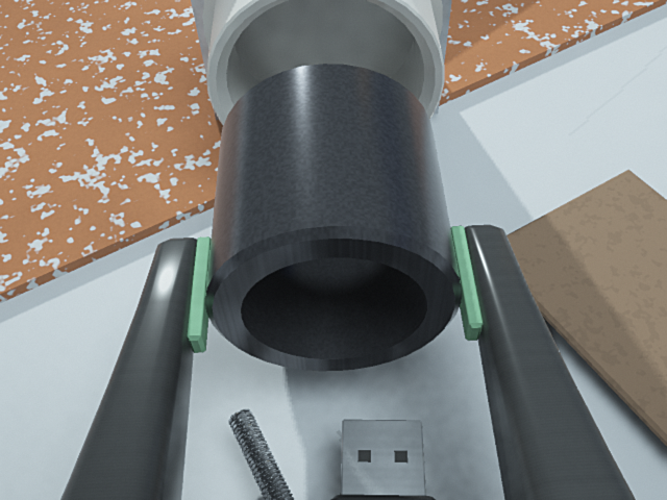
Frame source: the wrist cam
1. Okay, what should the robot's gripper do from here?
It's lined up and straight, so push it straight in.

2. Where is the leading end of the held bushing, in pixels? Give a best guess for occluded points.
(327, 151)

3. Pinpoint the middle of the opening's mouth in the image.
(326, 89)

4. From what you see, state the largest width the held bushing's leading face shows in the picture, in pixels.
213

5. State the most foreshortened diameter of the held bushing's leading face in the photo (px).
155

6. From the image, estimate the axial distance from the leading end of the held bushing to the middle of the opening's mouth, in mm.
15.8

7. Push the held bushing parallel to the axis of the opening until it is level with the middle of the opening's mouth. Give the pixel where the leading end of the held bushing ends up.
(324, 89)

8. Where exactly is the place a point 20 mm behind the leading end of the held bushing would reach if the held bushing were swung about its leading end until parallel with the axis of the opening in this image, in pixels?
(331, 247)

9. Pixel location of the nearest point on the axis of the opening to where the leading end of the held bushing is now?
(329, 151)
